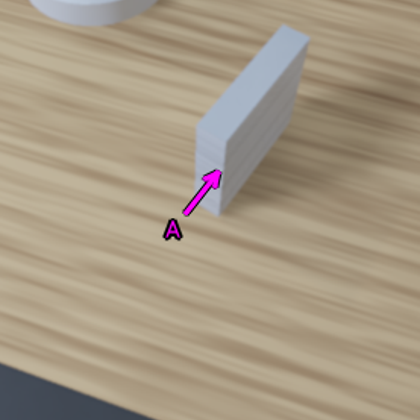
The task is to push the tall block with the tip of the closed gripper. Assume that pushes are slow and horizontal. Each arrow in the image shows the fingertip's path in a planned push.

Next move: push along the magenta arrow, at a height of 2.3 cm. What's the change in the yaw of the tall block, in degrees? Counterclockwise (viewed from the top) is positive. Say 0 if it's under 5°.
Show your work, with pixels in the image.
The push goes from (186, 212) to (217, 173).
In the image, it goes mostly up.
The center of mass is at (249, 123). Projected to the push's height, it's at (248, 134).
The push's line passes through the center of mass.
Pushing up, through the center of mass, slides it with almost no turn.
Answer: 0
